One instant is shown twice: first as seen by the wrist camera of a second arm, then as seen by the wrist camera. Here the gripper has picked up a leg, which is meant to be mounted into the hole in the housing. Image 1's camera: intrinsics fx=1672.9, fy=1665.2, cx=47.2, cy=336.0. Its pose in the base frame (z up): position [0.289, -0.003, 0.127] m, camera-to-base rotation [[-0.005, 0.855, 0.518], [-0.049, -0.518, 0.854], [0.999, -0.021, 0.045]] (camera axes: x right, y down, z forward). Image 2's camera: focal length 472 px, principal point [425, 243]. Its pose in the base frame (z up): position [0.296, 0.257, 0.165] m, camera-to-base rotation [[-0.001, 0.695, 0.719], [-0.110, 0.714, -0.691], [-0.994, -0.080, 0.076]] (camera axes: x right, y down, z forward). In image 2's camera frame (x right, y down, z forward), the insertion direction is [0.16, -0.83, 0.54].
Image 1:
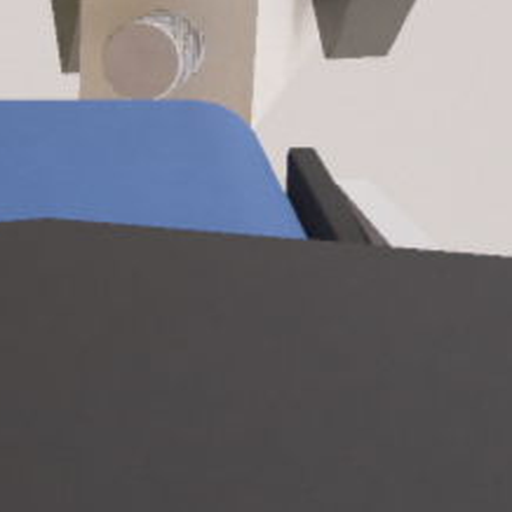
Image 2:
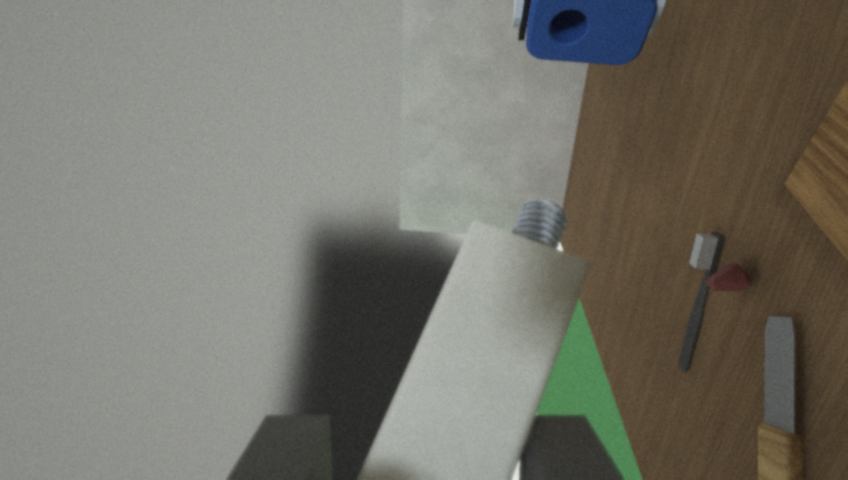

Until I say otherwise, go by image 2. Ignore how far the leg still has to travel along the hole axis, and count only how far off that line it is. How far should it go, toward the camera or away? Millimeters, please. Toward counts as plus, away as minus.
-1.3 mm

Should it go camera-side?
No.

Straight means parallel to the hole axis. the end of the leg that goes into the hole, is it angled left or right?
right

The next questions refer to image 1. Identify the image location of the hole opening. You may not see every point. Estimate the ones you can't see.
[118, 236]

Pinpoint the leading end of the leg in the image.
[140, 62]

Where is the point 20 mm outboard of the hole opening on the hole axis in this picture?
[109, 171]

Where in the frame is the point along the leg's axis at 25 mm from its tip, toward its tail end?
[183, 38]

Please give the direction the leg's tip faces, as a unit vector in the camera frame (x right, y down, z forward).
[-0.28, 0.28, -0.92]

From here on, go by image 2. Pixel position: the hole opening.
[568, 28]

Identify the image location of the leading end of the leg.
[545, 212]

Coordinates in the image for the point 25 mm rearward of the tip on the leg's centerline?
[503, 314]

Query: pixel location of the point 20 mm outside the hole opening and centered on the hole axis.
[569, 71]

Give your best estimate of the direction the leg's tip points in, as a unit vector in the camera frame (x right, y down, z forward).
[0.42, -0.79, 0.44]

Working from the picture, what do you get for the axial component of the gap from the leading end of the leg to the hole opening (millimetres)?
68.8

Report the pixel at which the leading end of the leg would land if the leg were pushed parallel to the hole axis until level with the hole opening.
[550, 25]

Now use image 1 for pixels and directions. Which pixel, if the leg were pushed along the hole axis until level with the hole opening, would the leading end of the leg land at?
[186, 233]

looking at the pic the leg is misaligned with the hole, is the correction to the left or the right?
to the left

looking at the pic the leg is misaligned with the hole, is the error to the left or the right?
to the right
